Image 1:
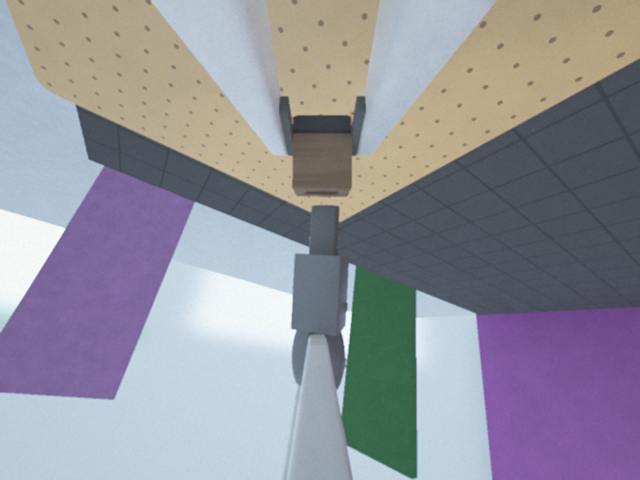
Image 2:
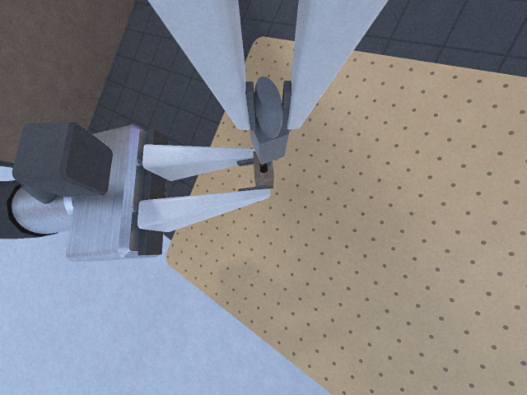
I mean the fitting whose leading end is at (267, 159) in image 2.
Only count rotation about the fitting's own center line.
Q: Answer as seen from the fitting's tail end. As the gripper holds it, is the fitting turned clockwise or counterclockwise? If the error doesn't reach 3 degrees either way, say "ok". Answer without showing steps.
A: Counterclockwise
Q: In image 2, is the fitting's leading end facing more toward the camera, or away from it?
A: Away
